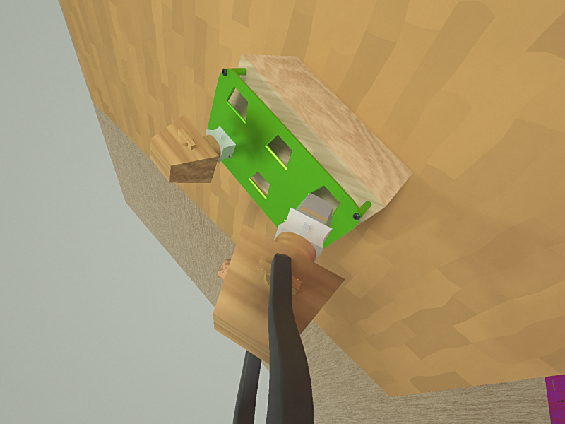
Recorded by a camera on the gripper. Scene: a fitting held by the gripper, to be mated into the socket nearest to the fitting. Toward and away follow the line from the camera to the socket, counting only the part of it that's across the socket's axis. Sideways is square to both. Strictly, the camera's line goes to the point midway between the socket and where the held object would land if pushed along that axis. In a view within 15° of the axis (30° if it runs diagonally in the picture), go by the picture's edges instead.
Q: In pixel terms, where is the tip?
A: (318, 206)
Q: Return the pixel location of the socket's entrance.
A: (325, 200)
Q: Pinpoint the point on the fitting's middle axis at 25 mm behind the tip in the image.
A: (302, 235)
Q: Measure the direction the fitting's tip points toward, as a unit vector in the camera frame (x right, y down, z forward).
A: [0.43, -0.61, 0.66]
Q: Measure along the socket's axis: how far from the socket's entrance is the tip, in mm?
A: 24.7 mm
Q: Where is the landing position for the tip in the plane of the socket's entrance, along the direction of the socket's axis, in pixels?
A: (338, 191)
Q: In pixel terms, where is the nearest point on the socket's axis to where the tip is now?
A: (305, 215)
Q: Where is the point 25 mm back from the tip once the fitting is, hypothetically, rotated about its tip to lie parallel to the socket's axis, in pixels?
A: (292, 226)
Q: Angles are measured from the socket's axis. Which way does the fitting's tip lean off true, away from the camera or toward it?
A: Away
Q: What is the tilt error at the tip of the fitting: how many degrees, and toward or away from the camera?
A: 1.7° away from the camera
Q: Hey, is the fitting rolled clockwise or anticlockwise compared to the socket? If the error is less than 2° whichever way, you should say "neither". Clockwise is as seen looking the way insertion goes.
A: Anticlockwise
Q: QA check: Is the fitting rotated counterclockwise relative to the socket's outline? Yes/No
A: Yes
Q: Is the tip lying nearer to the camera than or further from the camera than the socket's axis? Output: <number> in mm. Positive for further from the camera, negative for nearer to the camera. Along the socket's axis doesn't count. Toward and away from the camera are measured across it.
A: -13.3
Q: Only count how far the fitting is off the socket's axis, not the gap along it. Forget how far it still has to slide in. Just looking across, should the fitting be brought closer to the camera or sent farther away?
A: farther away
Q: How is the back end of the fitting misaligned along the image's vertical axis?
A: Tilted down
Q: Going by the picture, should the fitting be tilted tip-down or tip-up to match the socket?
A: tip-down
